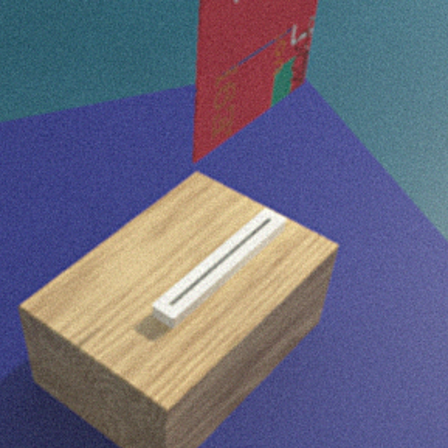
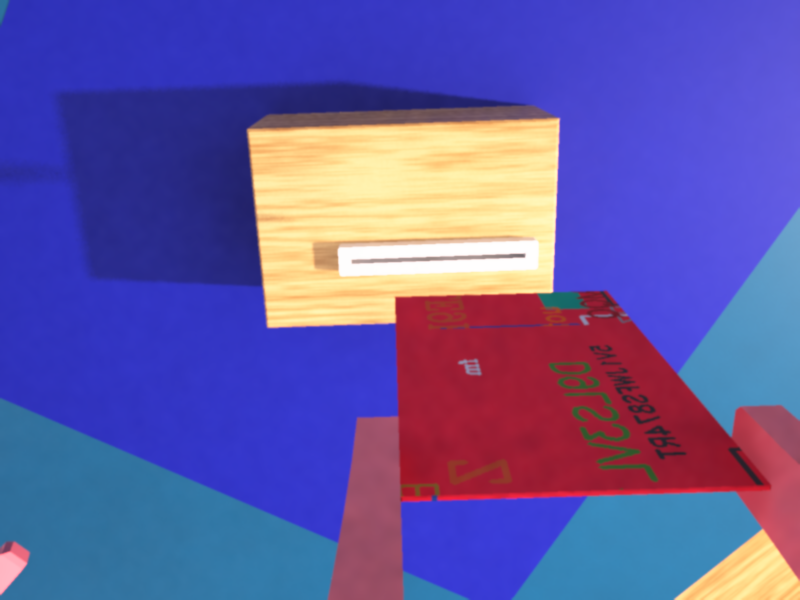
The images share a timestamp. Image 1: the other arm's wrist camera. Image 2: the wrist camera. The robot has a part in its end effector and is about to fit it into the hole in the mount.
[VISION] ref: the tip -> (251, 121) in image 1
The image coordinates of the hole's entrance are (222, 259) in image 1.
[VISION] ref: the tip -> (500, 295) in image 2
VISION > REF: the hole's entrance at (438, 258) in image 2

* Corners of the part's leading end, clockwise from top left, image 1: (195, 160), (299, 84), (301, 85), (197, 161)
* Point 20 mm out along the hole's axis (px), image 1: (227, 212)
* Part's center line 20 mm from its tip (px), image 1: (258, 56)
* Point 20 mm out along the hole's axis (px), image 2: (443, 278)
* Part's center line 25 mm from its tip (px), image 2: (517, 332)
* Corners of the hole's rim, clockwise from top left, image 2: (352, 258), (524, 252), (524, 258), (352, 264)
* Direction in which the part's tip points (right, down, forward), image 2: [-0.02, -0.34, 0.94]
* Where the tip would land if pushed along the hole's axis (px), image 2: (480, 246)
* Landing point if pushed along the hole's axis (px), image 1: (238, 235)
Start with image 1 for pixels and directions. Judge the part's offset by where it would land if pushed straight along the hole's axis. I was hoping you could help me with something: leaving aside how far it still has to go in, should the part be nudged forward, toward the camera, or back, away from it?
forward
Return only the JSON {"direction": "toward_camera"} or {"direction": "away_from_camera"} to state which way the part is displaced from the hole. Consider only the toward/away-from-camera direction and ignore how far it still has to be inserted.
{"direction": "away_from_camera"}
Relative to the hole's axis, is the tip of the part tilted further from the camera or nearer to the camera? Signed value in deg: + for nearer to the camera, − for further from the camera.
0
